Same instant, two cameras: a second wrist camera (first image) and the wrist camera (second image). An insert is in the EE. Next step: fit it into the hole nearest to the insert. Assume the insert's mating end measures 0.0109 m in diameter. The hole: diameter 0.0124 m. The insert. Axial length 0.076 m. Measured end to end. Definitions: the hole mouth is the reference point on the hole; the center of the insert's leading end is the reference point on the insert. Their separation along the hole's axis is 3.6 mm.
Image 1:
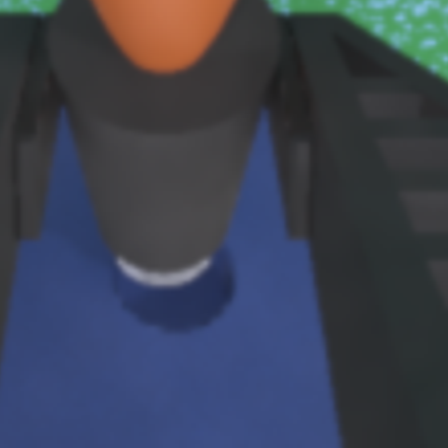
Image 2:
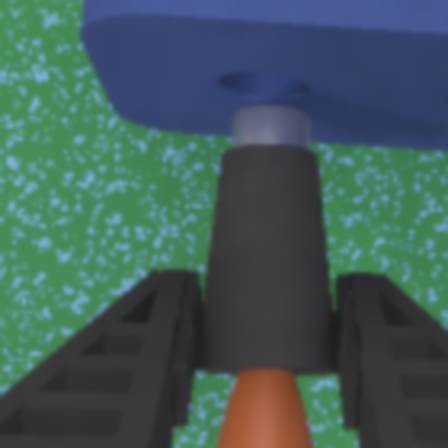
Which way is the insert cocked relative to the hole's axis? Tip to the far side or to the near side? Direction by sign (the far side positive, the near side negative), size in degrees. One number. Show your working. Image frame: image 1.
If it were straight, the insert would be seen about 29° from end-on
It's seen about 29° from end-on
Its back end leans 29 - 29 = 0°
=> 0

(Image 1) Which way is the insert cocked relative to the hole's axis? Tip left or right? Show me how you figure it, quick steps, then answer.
Tip at (163, 241)
30 mm back along its center line: (163, 78)
If it were straight, that would be at (182, 77)
The difference has a component of 18.3 px left
At about 11.08 px/mm, that's 18.3 / 11.08 = 1.7 mm
Its back end leans asin(1.7 / 30) = 3° that way, so its tip points right
=> Right

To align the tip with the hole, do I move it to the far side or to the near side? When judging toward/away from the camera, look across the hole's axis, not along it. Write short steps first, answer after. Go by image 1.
Image 1: tip at (163, 241), hole at (174, 273)
Image 2: tip at (270, 115), hole at (262, 86)
Let g be the gap along the axis, d the offset away from image 1's camera, and s the offset to the right in image 1
s ≈ -1.5 mm
In image 1 it looks 3.2 mm out along the axis: 0.47 g + 0.88 d + 0.01 s = 3.2
In image 2 it looks 4.0 mm out along the axis: 0.95 g + 0.3 d - 0.03 s = 4.0
Solving: g = 3.6 mm, d = 1.7 mm
=> Near side

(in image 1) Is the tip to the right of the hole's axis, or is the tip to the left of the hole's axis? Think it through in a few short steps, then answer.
Tip at (163, 241), hole at (174, 273)
Gap along the axis ≈ 3.6 mm
Pushed straight in, it lands at (161, 258)
Its miss has a component of 14.4 px left
Scale that way ≈ 9.31 px/mm
Offset = 14.4 / 9.31 = 1.5 mm
=> Left

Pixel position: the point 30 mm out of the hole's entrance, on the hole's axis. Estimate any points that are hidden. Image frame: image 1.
(194, 117)

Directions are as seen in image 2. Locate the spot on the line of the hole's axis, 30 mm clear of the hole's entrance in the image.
(247, 296)

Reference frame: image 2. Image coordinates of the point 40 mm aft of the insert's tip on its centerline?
(266, 397)

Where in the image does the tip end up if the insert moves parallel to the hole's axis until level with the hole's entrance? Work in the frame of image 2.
(272, 91)

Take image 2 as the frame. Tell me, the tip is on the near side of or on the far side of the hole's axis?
Far side
